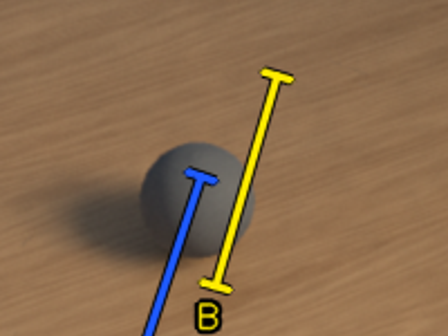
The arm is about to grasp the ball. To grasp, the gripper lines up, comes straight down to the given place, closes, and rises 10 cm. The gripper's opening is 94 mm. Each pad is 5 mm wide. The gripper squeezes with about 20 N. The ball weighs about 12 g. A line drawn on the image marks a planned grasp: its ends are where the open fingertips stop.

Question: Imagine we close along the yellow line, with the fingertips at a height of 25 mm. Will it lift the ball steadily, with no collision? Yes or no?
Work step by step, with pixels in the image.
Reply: Open fingertips: [215, 286] and [277, 76]
Way in: clear.
The fingers overlap it by 4 mm from their tips.
They only catch its edge, so the first finger pushes it aside.
Answer: No
